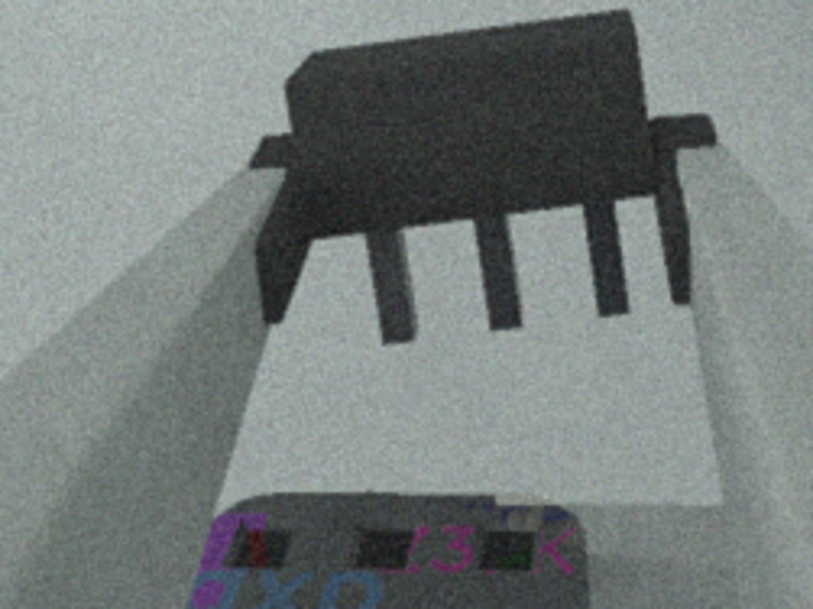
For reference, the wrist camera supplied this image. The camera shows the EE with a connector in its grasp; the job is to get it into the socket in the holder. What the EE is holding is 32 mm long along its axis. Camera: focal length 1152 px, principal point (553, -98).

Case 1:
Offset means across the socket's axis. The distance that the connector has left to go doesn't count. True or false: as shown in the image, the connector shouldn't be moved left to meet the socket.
False

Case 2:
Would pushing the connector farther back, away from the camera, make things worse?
Yes

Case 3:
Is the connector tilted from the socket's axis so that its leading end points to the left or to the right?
Right

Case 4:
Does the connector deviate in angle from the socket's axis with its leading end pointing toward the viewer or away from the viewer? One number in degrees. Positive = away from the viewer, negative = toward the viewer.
-7

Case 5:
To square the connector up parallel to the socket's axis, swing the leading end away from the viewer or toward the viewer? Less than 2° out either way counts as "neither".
Away

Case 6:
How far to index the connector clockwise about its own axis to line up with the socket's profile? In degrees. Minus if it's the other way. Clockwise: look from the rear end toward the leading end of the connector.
4
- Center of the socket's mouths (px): (384, 543)
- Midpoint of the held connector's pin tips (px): (507, 322)
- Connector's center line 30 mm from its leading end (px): (467, 62)
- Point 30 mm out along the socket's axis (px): (356, 264)
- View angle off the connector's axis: 64°
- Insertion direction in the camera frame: [0.05, 0.97, 0.23]
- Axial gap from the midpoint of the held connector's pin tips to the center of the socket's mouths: 10.3 mm
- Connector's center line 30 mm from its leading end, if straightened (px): (490, 70)
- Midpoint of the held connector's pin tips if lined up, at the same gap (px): (375, 451)
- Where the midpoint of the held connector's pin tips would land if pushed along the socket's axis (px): (512, 402)
